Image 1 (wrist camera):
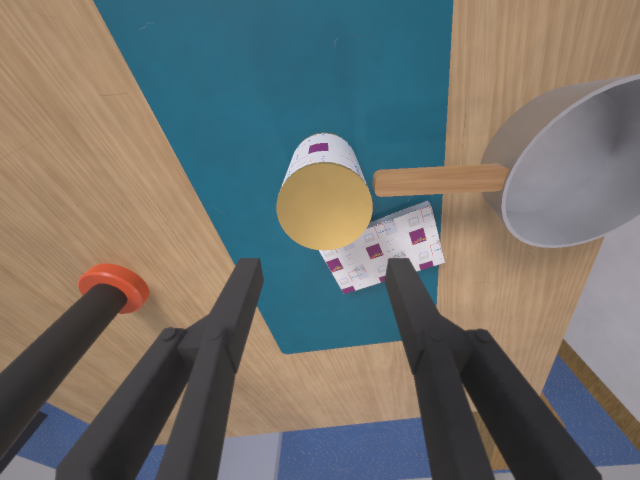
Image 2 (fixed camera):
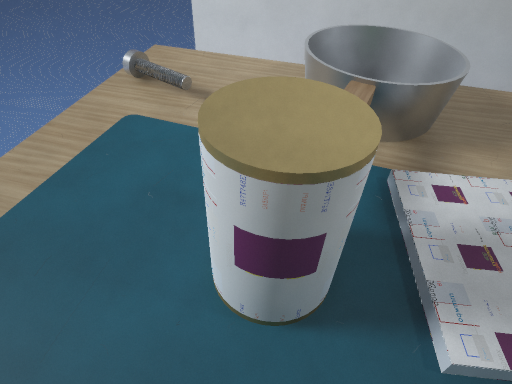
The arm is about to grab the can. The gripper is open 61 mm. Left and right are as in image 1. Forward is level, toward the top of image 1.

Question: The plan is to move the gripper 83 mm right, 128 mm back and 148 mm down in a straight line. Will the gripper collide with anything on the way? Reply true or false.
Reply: false
